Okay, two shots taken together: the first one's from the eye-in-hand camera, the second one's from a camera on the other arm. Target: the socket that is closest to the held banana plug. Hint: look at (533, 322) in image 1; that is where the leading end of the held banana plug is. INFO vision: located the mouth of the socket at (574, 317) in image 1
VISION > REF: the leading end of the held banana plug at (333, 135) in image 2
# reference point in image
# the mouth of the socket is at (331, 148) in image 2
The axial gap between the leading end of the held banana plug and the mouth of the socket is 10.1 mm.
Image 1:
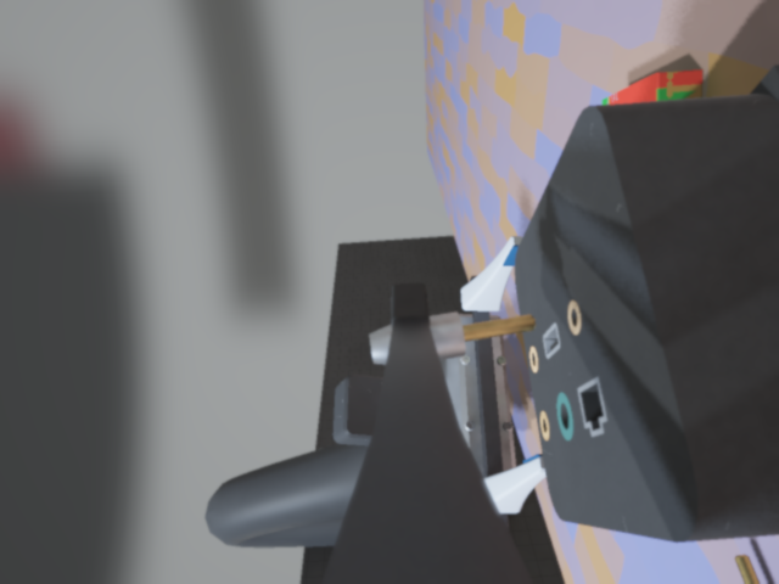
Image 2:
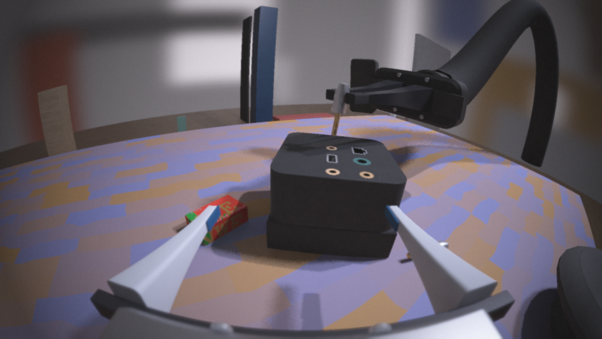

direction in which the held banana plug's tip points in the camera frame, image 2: [-0.16, 0.91, 0.39]
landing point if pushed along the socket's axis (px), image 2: (332, 148)
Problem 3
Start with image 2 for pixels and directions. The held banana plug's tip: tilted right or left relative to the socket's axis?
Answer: left
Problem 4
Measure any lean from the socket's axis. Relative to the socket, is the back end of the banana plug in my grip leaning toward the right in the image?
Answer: Yes
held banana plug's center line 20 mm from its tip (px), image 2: (338, 109)
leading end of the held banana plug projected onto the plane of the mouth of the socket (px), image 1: (575, 319)
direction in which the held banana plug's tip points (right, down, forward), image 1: [0.99, -0.16, 0.04]
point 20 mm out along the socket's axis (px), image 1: (491, 323)
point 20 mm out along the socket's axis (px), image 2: (334, 122)
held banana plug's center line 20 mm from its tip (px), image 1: (451, 335)
